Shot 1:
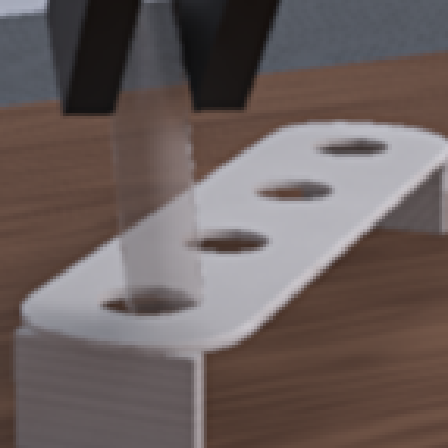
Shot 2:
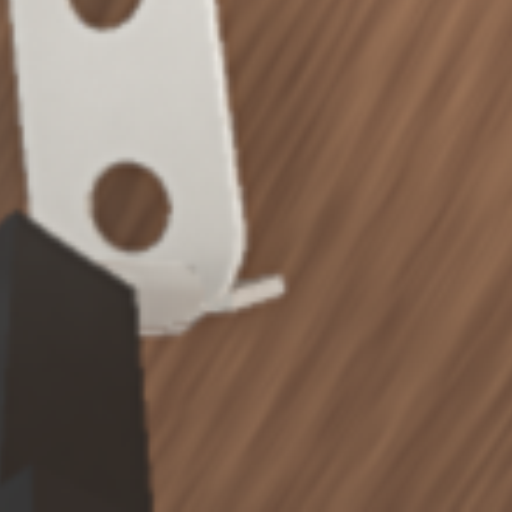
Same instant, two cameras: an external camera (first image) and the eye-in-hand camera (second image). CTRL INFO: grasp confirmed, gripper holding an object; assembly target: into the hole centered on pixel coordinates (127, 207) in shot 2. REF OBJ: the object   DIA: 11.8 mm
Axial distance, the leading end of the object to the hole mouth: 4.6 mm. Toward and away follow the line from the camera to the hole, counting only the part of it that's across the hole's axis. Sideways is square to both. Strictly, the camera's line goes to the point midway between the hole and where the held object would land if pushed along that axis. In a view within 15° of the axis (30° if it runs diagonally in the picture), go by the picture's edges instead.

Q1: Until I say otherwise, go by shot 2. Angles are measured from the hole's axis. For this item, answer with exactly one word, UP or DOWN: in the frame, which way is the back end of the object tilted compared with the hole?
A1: UP
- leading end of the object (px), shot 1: (165, 306)
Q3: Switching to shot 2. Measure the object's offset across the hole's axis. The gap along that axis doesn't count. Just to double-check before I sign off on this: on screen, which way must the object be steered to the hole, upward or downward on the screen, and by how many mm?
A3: Upward, 16 mm
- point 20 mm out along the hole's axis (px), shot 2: (59, 216)
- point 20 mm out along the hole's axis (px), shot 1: (144, 180)
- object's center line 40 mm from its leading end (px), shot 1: (142, 45)
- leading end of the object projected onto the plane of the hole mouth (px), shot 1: (165, 335)
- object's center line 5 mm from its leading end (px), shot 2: (155, 297)
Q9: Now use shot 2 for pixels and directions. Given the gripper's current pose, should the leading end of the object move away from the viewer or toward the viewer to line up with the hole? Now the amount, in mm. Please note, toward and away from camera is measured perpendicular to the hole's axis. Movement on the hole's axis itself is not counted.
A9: away, 7 mm
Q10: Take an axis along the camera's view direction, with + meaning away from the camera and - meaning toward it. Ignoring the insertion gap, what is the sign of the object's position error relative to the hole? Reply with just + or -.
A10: -
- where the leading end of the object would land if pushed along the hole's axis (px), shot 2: (189, 292)
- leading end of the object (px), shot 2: (175, 296)
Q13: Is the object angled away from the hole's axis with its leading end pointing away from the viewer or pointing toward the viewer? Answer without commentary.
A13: toward
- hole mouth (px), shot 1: (145, 300)
